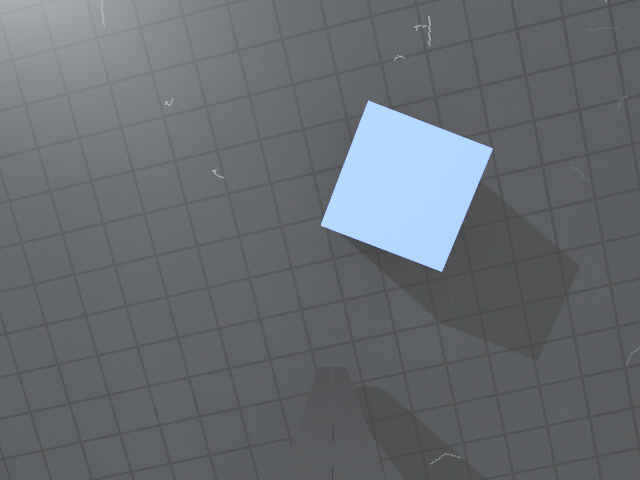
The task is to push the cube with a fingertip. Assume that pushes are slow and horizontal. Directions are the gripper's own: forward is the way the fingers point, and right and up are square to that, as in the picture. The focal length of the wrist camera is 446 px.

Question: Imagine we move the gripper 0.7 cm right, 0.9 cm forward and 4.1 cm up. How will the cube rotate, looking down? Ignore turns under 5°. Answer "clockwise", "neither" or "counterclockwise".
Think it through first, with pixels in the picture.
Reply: The push goes from (332, 376) to (366, 166).
In the picture, it goes mostly up.
The center of mass is at (396, 188). Projected to the push's height, it's at (392, 189).
The push's line passes left of the center of mass.
Pushing up, left of the center of mass, turns it clockwise.
Answer: clockwise
